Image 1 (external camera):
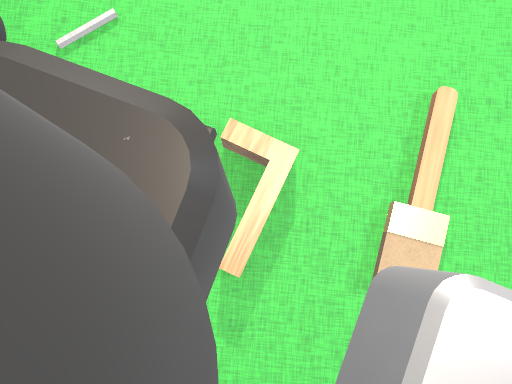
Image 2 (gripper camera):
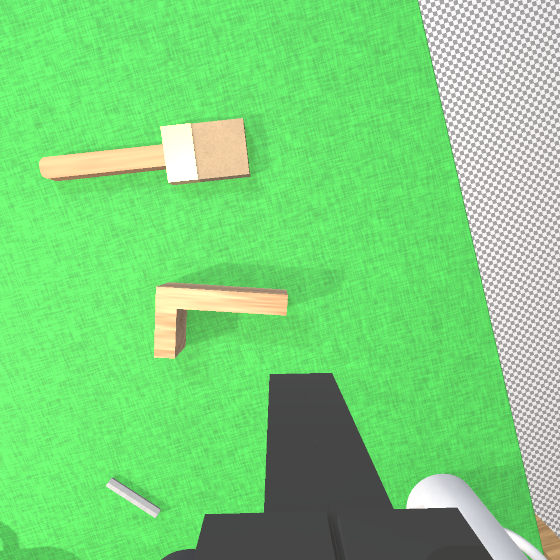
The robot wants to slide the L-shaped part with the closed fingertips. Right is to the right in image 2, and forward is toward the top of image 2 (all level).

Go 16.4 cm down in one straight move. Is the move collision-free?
No
